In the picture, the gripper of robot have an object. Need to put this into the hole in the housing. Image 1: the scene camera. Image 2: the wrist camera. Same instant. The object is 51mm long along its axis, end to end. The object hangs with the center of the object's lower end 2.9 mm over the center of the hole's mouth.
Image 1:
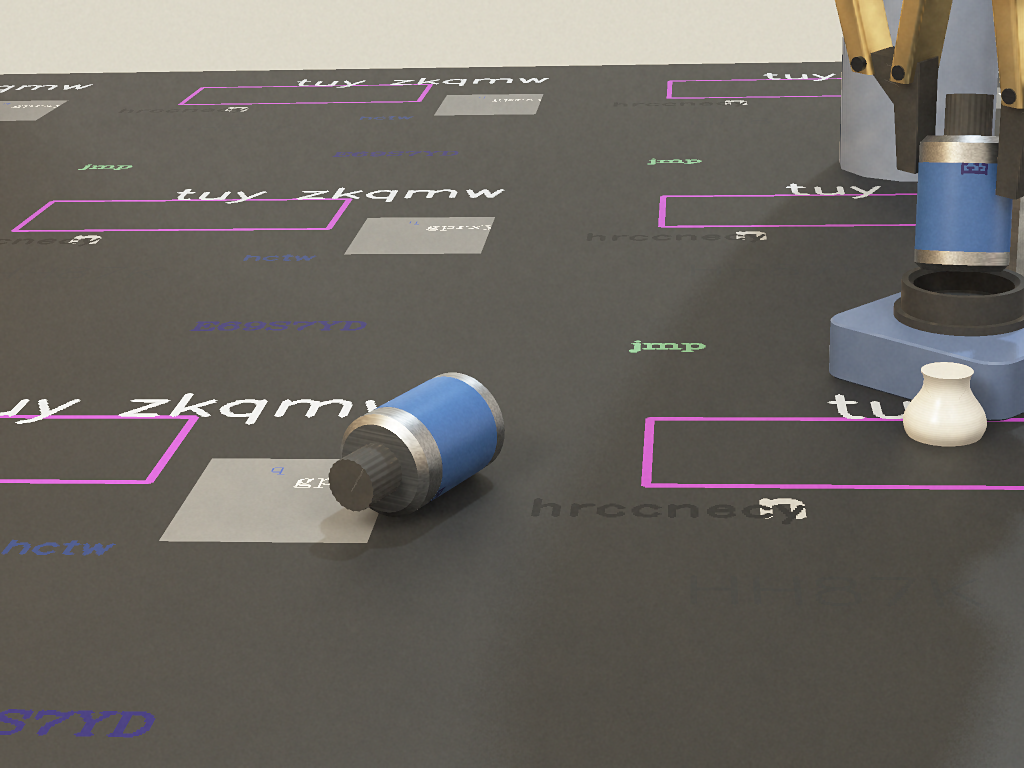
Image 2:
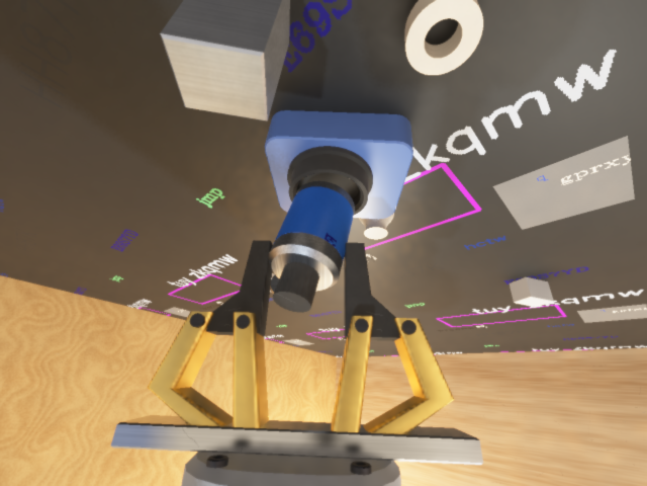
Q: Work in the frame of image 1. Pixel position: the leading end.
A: (961, 270)
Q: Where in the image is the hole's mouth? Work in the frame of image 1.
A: (964, 279)
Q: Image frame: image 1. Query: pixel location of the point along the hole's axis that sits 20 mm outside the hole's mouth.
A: (967, 213)
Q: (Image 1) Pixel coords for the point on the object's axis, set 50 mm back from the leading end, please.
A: (969, 97)
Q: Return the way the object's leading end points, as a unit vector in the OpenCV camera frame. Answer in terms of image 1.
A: [-0.02, 0.99, 0.11]
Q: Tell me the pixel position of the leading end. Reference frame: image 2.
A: (325, 203)
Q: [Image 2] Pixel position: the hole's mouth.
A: (328, 197)
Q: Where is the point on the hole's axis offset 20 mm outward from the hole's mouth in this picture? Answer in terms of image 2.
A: (324, 235)
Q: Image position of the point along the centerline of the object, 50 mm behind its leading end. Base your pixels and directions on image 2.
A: (292, 300)
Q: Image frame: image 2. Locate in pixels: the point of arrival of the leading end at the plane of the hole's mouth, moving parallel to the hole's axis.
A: (326, 198)
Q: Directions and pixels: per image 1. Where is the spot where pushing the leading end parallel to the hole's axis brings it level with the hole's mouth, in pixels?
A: (960, 279)
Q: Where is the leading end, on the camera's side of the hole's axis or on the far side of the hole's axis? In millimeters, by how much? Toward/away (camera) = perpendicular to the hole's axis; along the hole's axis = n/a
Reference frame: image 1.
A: 0 mm
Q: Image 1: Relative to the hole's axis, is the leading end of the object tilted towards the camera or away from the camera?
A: Towards
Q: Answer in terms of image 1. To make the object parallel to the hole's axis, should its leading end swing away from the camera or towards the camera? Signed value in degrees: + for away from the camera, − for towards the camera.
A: 14
